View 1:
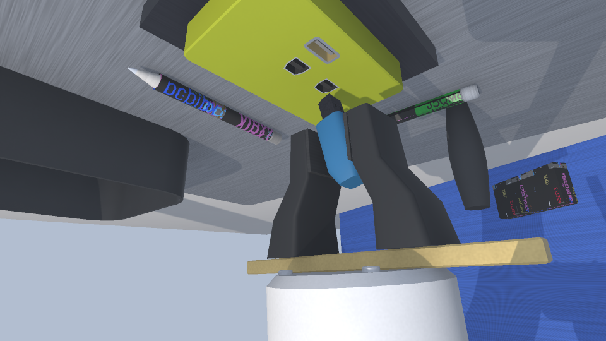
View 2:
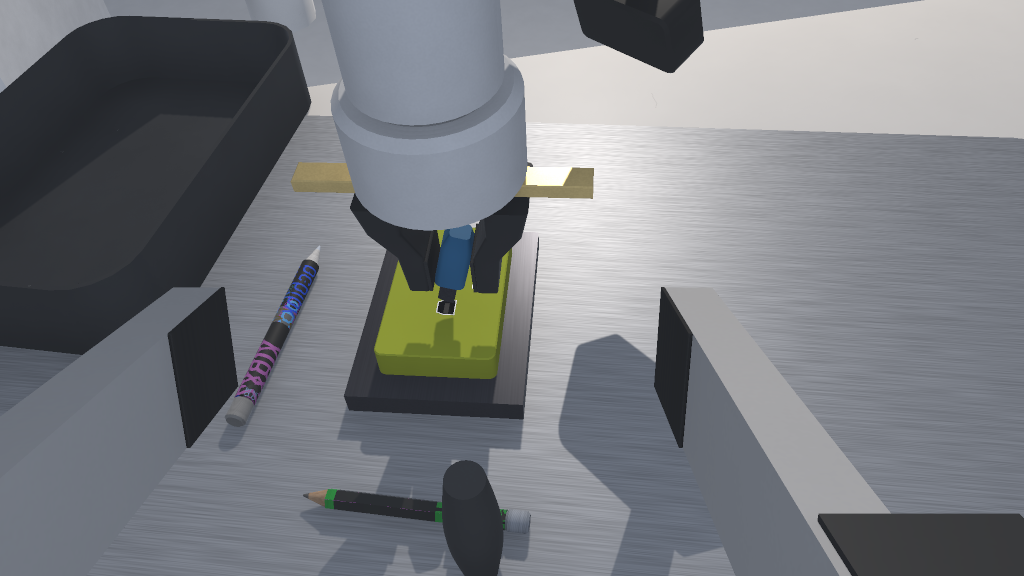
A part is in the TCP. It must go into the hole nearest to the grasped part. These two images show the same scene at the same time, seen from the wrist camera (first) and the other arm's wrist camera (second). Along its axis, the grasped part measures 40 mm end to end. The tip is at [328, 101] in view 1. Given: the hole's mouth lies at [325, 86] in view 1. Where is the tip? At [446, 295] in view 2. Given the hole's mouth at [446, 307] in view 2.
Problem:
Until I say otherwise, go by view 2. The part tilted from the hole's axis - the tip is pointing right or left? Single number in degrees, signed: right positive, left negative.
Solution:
-14
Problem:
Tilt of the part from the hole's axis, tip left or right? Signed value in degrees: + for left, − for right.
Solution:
14
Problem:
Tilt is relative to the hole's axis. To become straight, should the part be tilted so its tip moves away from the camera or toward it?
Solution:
It should be tilted so its tip moves toward the camera.
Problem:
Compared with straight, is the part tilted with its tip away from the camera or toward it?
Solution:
It's tilted with its tip away from the camera.
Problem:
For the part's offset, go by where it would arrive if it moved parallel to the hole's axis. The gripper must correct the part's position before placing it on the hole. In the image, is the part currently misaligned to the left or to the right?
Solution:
To the right
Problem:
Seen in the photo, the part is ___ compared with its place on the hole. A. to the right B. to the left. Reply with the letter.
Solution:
A
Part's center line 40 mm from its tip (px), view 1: [353, 182]
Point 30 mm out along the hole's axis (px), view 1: [328, 148]
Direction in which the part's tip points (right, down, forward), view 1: [-0.20, -0.86, 0.48]
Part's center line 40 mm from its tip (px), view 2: [460, 230]
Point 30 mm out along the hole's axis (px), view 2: [438, 259]
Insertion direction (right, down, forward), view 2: [0.04, 0.68, 0.73]
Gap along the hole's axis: 8.1 mm
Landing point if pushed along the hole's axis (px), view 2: [448, 307]
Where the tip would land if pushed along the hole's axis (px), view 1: [327, 85]
